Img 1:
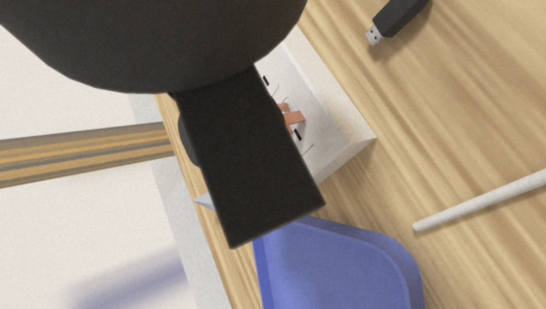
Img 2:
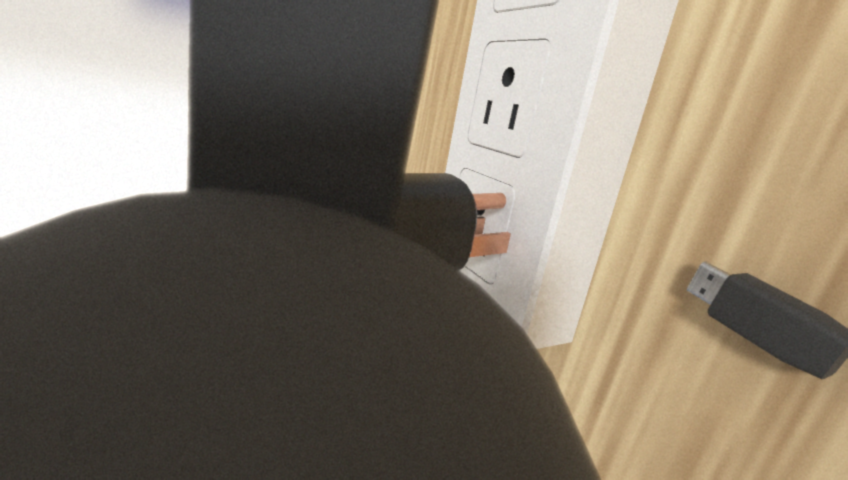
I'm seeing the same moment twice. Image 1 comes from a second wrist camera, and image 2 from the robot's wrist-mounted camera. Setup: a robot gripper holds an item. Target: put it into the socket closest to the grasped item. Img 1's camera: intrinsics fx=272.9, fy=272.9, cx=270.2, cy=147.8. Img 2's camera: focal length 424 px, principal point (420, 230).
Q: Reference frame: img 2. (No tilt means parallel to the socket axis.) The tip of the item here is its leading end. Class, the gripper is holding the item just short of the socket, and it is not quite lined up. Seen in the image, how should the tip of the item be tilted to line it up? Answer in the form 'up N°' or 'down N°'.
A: down 4°
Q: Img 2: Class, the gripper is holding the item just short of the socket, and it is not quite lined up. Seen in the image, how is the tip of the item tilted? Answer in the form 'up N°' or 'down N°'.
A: up 4°
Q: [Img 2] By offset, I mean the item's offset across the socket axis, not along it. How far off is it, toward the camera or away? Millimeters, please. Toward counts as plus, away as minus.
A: +12 mm
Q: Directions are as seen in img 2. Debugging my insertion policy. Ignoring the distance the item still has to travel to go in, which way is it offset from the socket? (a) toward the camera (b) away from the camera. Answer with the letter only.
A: a
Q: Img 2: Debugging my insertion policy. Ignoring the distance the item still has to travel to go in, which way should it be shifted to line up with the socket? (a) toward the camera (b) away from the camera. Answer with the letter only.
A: b
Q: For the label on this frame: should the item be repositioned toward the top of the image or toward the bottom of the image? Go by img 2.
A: Bottom
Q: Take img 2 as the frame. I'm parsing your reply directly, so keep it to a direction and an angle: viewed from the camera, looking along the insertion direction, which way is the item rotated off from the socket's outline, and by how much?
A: clockwise 3°
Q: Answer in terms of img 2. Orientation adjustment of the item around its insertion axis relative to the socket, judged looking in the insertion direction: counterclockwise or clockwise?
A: counterclockwise
